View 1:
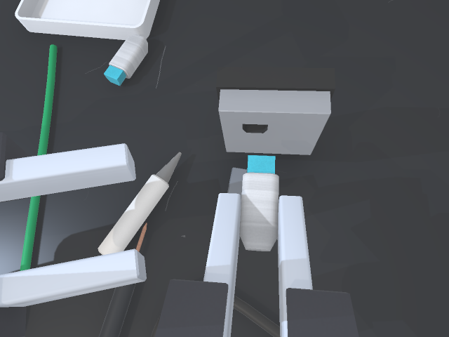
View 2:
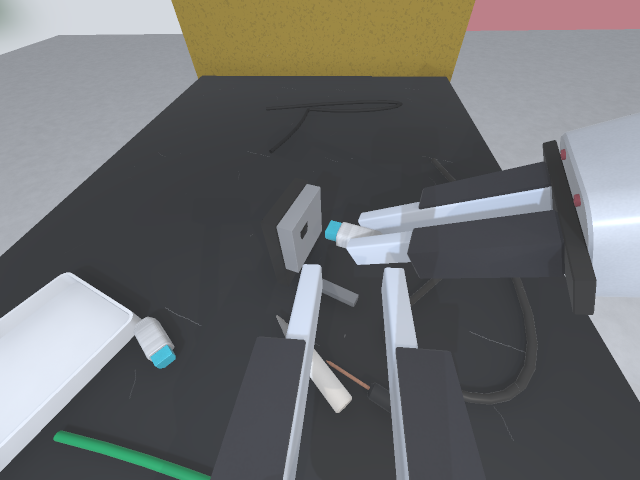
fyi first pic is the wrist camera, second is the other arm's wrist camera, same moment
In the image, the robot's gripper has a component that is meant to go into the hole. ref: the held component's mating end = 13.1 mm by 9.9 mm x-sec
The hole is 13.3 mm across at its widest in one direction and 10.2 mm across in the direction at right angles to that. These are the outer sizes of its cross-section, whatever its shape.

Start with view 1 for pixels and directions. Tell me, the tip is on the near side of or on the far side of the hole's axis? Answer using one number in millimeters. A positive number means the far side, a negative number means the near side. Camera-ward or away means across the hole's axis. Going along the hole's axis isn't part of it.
-4.0

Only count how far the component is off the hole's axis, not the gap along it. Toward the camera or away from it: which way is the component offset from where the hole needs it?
Toward

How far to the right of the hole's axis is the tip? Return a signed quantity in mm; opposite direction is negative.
4.0
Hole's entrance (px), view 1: [254, 128]
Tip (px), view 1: [261, 159]
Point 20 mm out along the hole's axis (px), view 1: [253, 163]
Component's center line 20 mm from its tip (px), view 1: [259, 197]
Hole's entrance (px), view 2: [304, 231]
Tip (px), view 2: [327, 230]
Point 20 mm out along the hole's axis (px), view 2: [327, 237]
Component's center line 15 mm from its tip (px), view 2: [346, 235]
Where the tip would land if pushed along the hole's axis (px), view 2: [306, 224]
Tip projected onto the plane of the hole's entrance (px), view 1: [262, 125]

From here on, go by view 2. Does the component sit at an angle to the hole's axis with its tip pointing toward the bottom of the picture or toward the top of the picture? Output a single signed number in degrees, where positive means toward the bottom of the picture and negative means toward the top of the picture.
0

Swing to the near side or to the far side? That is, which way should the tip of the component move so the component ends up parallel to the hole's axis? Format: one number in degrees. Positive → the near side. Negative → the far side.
0
